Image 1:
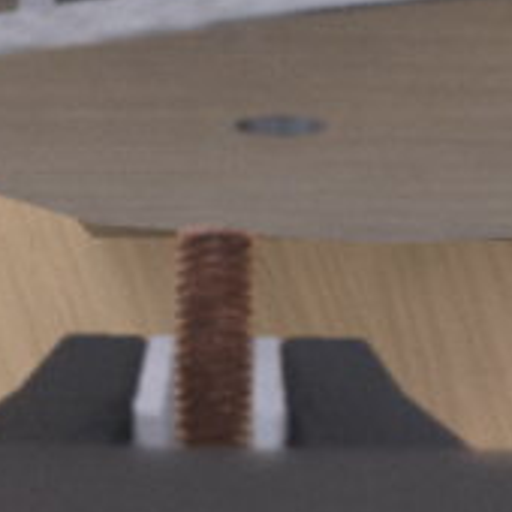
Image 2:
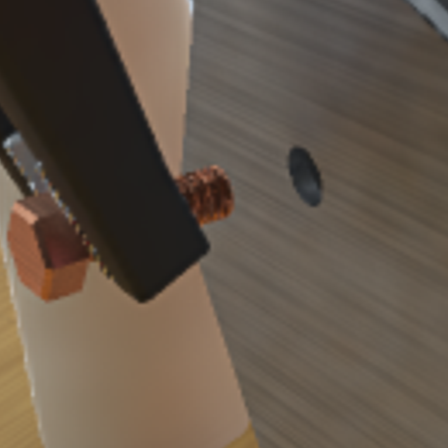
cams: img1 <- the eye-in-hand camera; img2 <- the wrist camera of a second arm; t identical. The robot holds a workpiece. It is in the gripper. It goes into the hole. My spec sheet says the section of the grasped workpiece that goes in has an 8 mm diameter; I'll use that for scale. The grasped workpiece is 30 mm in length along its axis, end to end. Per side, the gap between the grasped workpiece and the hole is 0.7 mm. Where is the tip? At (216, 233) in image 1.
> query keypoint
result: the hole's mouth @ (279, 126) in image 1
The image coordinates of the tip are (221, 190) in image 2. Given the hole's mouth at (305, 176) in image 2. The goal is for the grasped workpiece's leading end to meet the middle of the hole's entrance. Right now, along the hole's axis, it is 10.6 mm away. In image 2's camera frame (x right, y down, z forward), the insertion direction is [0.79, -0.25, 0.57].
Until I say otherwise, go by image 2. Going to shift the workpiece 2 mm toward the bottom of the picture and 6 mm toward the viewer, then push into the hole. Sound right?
Not yet. Swing the workpiece's rear end 3° toward the bottom of the picture, pivoting on its tip. Then make that move, and guide it straight in.
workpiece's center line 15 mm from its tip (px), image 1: (213, 389)
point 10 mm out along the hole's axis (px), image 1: (278, 227)
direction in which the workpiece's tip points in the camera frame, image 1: [0.02, -0.98, 0.18]
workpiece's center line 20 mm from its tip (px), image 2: (95, 230)
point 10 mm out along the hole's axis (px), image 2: (246, 199)
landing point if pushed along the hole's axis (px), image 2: (283, 167)
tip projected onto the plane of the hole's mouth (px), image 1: (217, 126)
